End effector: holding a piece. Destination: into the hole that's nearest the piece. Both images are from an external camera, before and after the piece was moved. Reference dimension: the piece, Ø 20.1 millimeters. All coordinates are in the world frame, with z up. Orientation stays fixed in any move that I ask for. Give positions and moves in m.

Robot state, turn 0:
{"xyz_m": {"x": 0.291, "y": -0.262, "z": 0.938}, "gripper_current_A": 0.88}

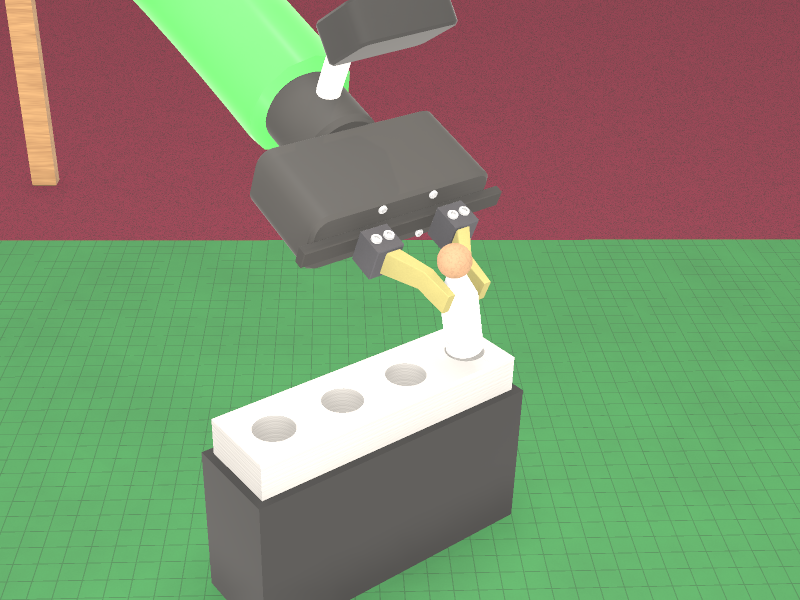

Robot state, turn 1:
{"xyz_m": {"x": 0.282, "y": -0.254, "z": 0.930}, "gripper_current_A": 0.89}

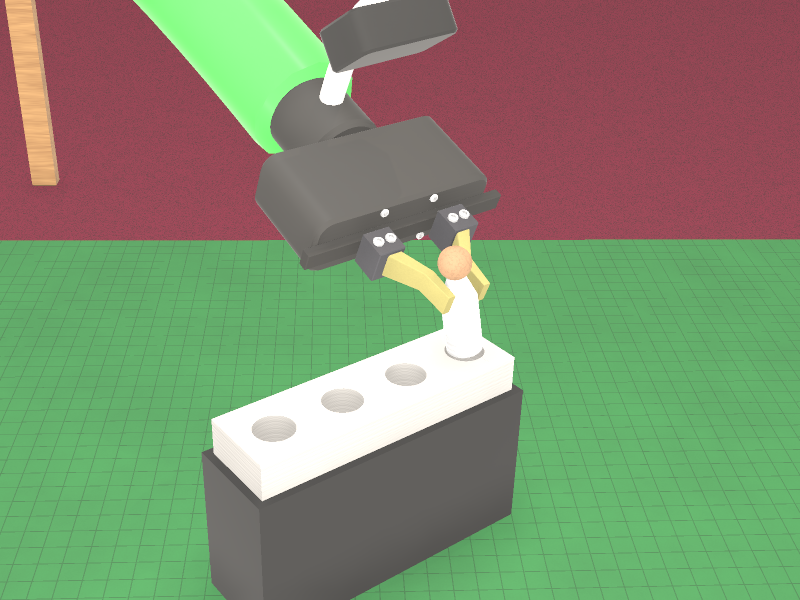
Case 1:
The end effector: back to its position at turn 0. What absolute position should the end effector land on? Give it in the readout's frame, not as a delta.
{"x": 0.291, "y": -0.262, "z": 0.938}
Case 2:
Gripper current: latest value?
0.89 A
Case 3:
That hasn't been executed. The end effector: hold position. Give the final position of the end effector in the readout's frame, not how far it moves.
{"x": 0.282, "y": -0.254, "z": 0.930}
